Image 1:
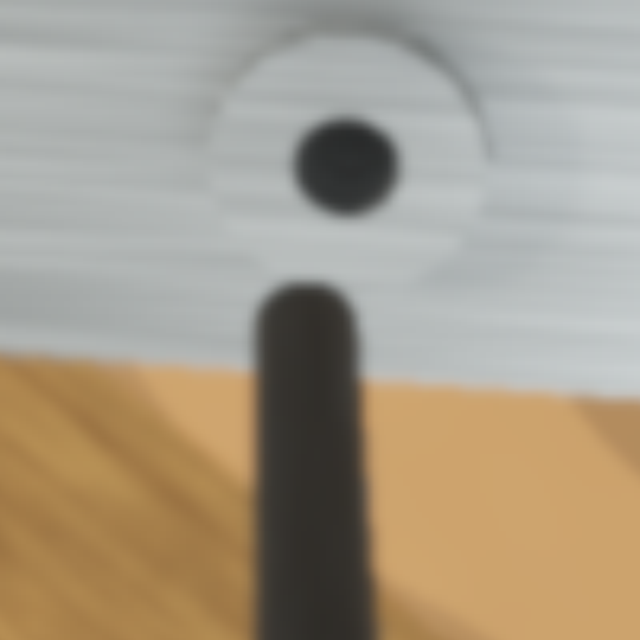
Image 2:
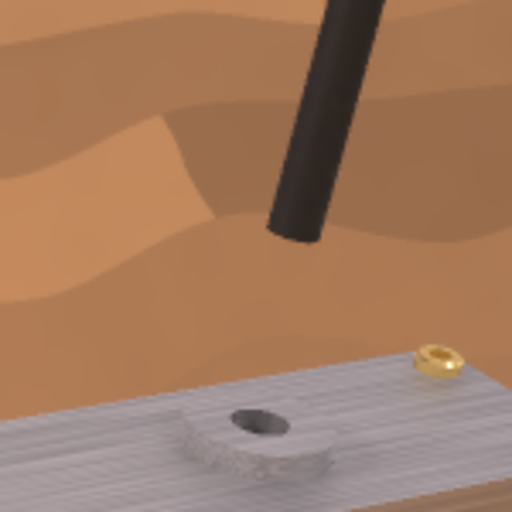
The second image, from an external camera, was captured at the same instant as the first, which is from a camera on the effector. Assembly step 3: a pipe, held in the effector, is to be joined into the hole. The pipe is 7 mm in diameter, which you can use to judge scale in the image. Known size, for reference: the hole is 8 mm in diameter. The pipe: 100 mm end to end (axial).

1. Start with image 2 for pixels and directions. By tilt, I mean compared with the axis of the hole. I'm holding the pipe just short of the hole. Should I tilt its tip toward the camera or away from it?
Away from the camera.
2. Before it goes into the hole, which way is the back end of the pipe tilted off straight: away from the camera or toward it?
The back end is tilted 4° away from the camera.
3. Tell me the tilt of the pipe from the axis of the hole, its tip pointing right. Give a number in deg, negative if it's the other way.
-4
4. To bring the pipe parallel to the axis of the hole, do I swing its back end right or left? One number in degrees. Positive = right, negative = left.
-4
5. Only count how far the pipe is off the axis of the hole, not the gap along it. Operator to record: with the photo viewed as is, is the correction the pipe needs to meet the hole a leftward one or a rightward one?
Rightward
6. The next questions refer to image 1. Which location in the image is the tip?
(306, 328)
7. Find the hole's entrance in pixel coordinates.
(346, 167)
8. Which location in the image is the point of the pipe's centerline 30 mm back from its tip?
(313, 565)
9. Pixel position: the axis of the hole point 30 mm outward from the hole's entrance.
(316, 352)
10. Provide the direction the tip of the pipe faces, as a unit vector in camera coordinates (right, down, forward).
[0.02, -0.38, 0.93]
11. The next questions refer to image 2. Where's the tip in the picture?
(293, 232)
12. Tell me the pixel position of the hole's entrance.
(260, 422)
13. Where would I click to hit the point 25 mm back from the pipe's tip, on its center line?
(343, 46)
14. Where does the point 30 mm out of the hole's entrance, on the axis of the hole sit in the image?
(303, 209)
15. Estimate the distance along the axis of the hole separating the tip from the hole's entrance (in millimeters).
27 mm
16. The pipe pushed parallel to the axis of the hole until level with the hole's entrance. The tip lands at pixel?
(254, 422)
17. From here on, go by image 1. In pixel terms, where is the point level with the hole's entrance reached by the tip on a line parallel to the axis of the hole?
(334, 165)
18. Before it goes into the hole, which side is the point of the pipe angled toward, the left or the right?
It's angled toward the left.
